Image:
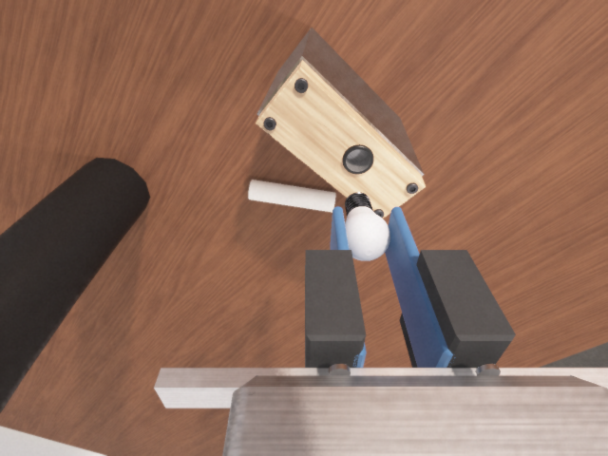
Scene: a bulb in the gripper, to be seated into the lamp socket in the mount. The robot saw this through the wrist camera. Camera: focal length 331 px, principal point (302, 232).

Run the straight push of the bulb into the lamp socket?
No. Tilt the bulb's tail end 4° left, pivoting on its leading end. Move the bulb 2.7 mm right and 2.8 mm toward the camera. Then slide it straight in.
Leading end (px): (357, 202)
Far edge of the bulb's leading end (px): (358, 212)
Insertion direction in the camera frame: [0.07, -0.63, 0.77]
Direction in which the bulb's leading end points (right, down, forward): [0.00, -0.63, 0.78]
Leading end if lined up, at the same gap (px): (362, 196)
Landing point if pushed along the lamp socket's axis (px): (353, 166)
